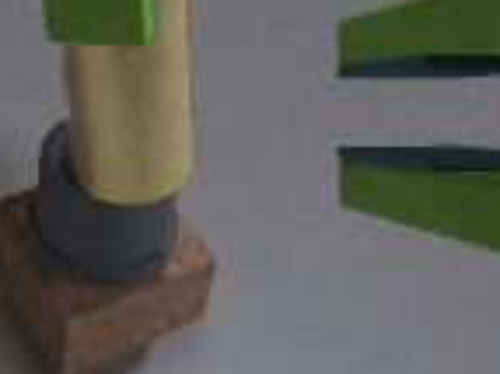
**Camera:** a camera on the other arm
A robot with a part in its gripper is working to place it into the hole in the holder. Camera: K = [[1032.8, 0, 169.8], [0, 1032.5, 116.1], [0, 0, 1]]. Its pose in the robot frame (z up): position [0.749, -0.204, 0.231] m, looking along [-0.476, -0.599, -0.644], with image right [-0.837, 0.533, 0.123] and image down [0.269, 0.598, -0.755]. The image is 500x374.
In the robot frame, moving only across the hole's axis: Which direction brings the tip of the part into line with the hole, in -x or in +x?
-x

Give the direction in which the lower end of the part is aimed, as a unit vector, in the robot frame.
[-0.10, 0.15, -0.98]

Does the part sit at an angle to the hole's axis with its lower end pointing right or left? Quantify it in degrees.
right, 9.9°

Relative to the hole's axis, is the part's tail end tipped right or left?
left

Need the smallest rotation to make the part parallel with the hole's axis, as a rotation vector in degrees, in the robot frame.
[-9, -6, 0]

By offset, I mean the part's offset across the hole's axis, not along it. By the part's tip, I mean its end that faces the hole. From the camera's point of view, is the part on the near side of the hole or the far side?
The near side.

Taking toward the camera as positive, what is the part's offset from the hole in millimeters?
16.1 mm

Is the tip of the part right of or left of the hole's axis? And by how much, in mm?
right, 5.6 mm

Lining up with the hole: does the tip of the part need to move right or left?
left

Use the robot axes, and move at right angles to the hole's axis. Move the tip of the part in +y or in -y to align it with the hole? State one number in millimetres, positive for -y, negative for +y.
16.4

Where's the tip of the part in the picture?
(133, 166)

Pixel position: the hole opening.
(111, 155)

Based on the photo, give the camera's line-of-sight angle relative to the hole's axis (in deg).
47.3°

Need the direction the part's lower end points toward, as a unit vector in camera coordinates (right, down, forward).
[0.05, 0.81, 0.59]

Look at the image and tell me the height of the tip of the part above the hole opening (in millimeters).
12.4 mm

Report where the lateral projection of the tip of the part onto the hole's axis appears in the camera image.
(115, 119)

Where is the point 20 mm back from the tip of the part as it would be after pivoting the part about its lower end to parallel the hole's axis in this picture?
(142, 101)

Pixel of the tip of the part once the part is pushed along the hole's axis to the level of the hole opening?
(128, 203)
